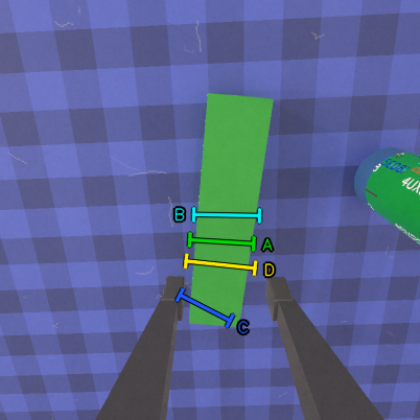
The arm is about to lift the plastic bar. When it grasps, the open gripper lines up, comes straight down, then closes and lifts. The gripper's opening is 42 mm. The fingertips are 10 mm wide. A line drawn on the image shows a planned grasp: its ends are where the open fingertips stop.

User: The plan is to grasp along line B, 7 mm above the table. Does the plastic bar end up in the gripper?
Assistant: Yes
